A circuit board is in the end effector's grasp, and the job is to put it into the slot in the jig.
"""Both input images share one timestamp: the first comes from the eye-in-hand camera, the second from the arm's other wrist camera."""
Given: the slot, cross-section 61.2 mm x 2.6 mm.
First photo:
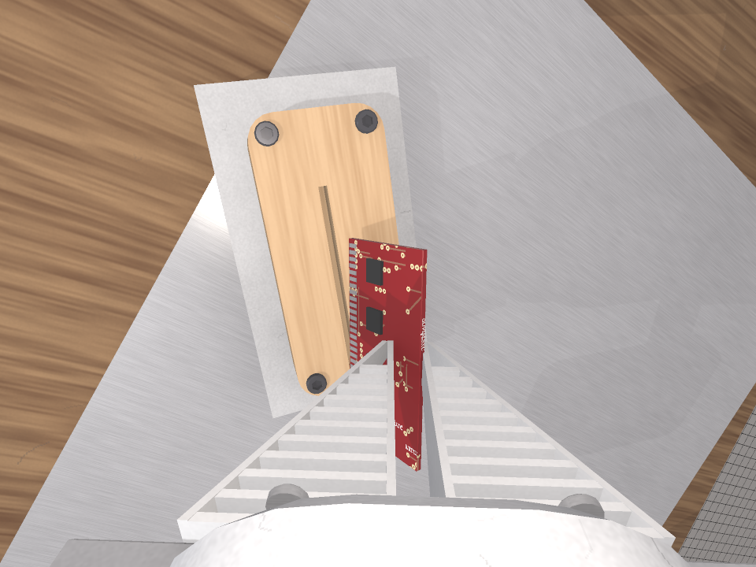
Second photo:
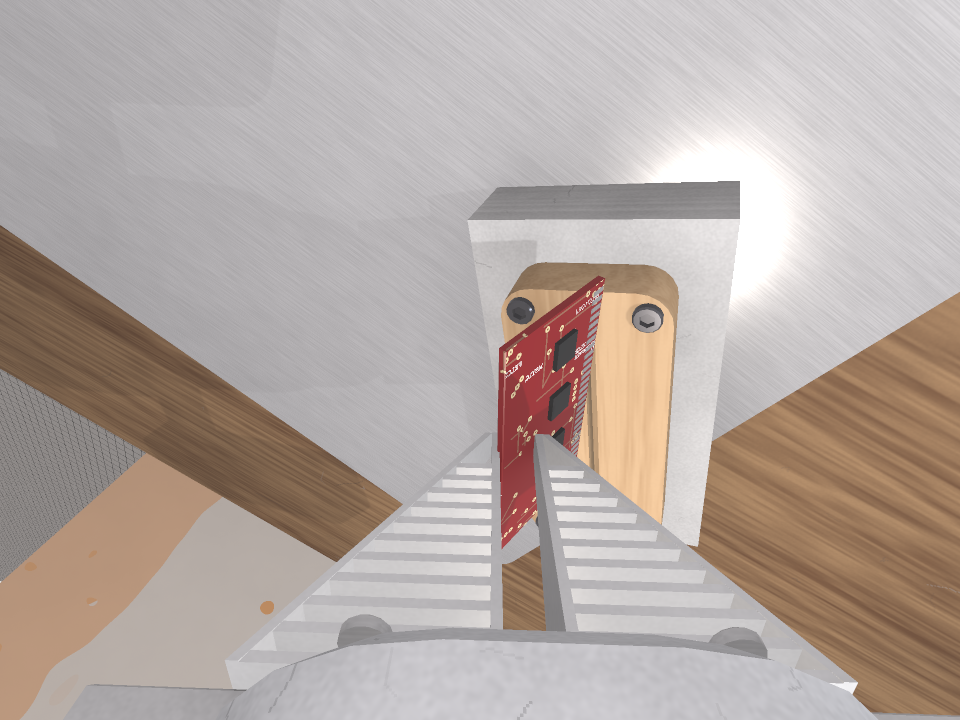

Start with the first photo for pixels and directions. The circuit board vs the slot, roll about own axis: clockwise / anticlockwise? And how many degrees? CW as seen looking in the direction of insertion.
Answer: clockwise, 9 deg
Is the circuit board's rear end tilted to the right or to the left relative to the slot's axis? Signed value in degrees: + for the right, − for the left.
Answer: 21
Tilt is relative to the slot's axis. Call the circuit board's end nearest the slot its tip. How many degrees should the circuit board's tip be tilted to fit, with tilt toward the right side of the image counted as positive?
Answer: 21°
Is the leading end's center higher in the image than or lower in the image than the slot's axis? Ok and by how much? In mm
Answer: lower, 14.7 mm
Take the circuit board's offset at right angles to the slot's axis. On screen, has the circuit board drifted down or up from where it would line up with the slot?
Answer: Down
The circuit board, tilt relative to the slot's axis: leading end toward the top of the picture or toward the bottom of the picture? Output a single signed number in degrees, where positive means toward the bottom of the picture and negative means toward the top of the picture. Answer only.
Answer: 1
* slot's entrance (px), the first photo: [339, 284]
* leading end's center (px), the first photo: [351, 334]
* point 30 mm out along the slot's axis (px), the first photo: [364, 312]
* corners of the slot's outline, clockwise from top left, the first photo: [318, 187], [326, 185], [357, 369], [350, 371]
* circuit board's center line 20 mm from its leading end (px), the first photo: [393, 353]
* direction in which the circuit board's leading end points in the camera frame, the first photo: [-0.62, -0.17, 0.76]
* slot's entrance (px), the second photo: [592, 415]
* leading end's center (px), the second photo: [585, 387]
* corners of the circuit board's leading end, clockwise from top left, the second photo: [598, 279], [605, 282], [575, 469], [570, 466]
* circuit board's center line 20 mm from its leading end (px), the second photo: [533, 435]
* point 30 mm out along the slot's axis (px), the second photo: [565, 505]
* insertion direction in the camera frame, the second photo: [0.34, -0.58, 0.74]
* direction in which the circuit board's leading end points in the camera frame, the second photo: [0.66, -0.48, 0.57]
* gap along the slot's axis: 6.8 mm
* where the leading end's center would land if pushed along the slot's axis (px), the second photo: [590, 370]
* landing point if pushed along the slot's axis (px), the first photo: [346, 327]
